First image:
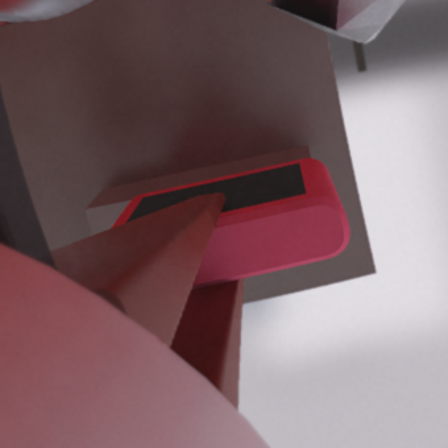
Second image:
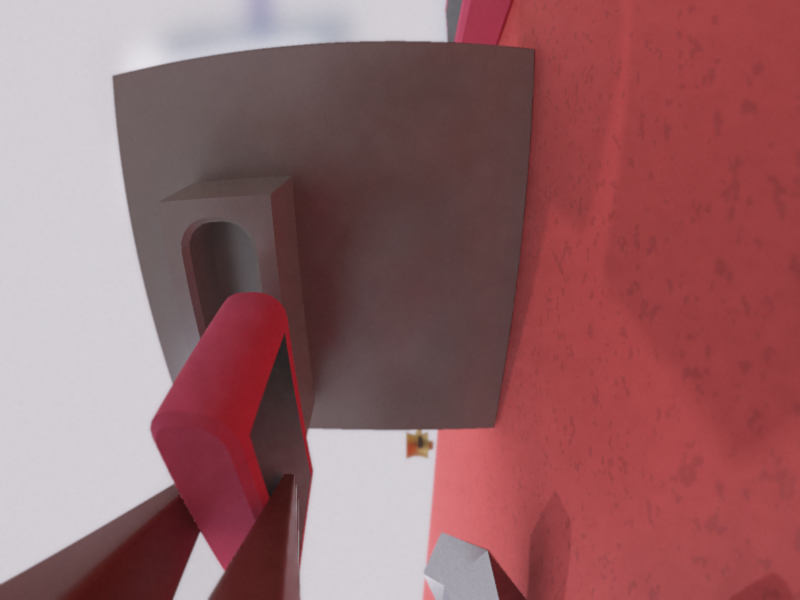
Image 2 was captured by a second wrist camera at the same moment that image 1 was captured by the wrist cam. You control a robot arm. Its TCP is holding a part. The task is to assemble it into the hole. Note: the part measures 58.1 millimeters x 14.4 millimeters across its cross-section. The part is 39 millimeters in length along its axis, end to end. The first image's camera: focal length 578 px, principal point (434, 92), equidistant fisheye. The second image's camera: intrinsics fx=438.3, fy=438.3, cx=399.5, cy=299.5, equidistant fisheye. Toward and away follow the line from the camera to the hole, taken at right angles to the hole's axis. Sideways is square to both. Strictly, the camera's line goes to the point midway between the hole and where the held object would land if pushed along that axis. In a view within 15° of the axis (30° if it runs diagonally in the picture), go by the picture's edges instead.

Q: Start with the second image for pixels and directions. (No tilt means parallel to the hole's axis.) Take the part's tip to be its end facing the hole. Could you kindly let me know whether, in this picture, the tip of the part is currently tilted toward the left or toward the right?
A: The tip is tilted toward the left.
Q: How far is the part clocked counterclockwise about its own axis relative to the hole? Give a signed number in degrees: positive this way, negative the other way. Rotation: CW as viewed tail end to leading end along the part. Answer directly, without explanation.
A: +0.2
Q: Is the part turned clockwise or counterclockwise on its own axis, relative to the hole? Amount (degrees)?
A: Counterclockwise, 0.2°
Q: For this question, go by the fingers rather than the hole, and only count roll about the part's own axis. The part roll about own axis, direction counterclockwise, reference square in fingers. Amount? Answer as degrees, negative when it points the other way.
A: 0.0
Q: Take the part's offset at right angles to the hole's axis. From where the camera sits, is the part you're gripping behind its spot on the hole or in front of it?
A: Behind
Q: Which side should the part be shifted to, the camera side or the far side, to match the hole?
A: The camera side, 4 mm.
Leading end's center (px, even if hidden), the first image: (228, 200)
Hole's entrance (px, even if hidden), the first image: (206, 230)
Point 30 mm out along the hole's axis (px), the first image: (195, 274)
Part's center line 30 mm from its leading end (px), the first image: (219, 239)
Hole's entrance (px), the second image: (234, 340)
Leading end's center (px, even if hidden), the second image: (272, 400)
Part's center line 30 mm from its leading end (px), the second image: (243, 501)
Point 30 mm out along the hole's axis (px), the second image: (189, 421)
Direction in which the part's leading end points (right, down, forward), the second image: [-0.03, -0.46, 0.89]
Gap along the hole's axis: 10 mm
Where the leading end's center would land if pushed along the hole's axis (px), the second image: (281, 375)
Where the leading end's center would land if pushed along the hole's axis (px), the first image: (230, 189)
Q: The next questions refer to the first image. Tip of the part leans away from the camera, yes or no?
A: Yes
